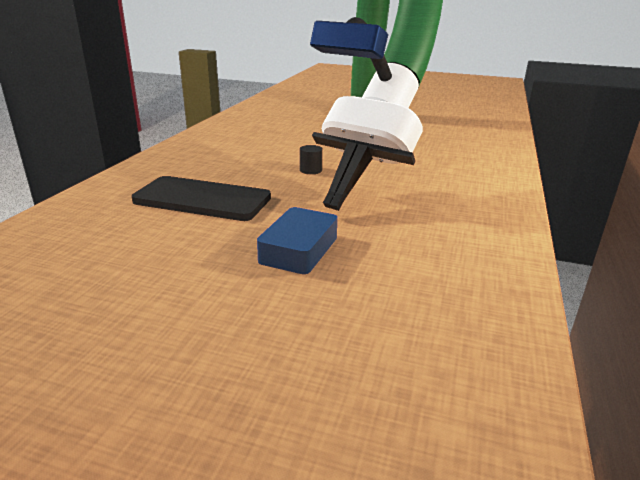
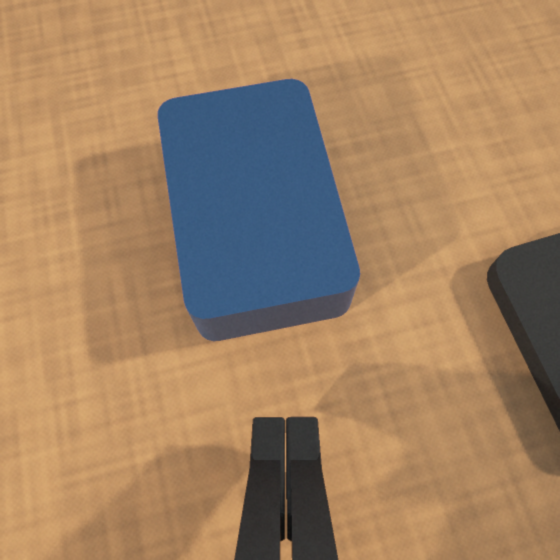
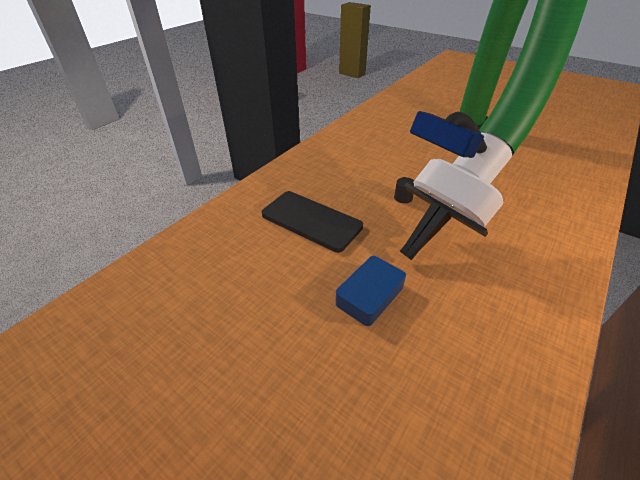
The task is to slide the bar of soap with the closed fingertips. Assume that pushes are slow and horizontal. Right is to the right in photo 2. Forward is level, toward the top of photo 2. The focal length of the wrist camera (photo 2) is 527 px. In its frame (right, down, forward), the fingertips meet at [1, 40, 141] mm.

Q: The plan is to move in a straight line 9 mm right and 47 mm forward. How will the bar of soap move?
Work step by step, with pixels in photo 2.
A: The push goes from [285, 429] to [316, 268].
In photo 2, it goes mostly up.
The center of mass is at [253, 206]. Projected to the push's height, it's at [253, 201].
The push's line passes right of the center of mass.
Pushing up, right of the center of mass, turns it counterclockwise.
Answer: It slides, and turns counterclockwise by about 10° (seen from above).
